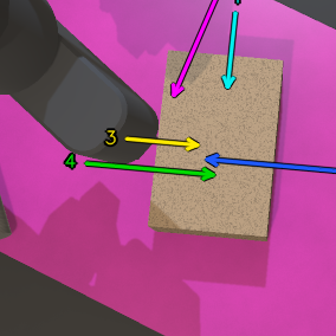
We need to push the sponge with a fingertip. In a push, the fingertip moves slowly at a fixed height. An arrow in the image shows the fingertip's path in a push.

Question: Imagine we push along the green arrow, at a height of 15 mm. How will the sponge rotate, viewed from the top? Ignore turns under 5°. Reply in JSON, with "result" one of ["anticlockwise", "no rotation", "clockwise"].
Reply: {"result": "anticlockwise"}
